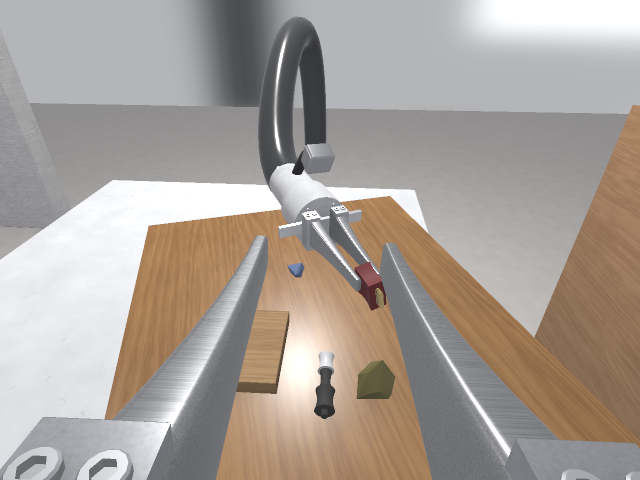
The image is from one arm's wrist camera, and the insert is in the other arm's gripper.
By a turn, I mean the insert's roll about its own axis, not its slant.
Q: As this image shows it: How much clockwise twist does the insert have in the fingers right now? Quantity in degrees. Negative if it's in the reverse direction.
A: -11
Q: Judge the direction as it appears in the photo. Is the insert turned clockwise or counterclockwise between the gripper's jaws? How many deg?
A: Counterclockwise, 11 degrees
